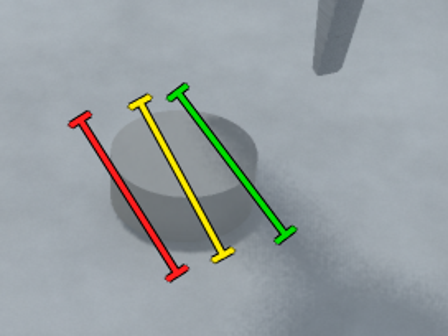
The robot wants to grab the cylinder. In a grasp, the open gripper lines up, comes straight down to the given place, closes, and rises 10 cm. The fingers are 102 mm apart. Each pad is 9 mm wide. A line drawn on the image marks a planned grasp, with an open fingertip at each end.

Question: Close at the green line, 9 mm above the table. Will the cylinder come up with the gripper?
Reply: No
